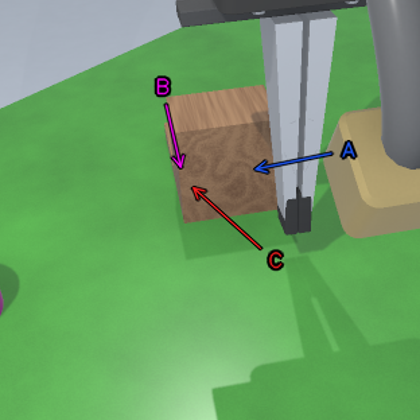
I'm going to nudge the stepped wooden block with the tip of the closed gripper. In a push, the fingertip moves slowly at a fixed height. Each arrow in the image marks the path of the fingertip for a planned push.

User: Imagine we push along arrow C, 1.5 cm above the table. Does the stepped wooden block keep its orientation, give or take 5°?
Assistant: No
